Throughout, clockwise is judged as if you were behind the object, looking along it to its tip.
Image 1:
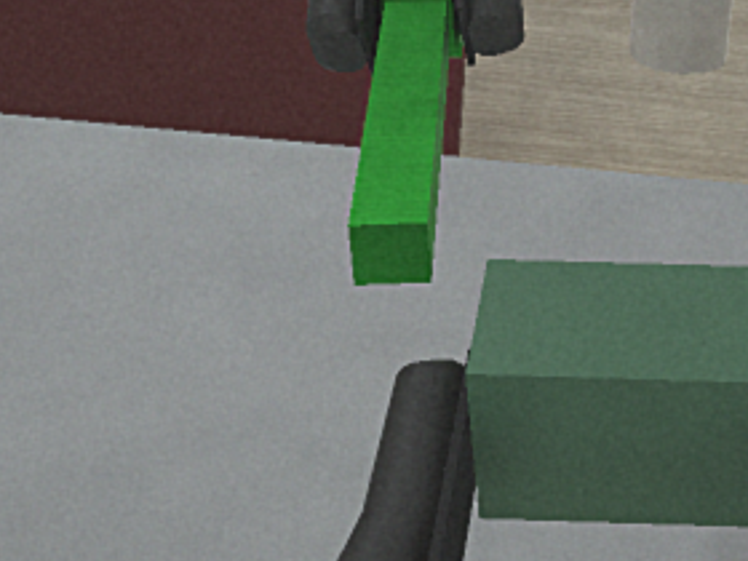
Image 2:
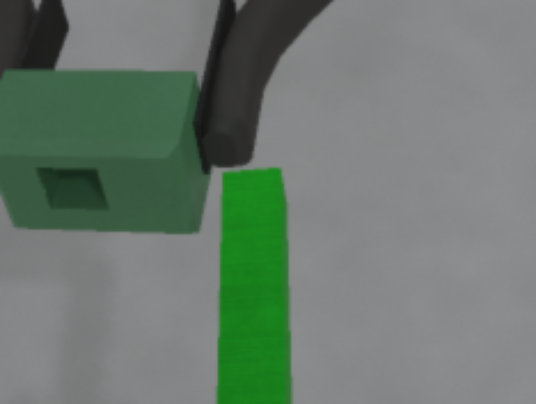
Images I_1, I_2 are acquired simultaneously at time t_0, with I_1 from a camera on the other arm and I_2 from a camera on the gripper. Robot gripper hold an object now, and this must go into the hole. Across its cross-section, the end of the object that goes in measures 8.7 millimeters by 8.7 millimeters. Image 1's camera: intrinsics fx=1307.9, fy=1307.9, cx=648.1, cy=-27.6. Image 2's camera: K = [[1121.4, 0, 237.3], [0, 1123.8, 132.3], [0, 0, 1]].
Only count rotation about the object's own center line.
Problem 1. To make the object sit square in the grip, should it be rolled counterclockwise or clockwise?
Clockwise
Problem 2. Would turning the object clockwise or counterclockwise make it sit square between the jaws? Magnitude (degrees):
Clockwise, 6 degrees
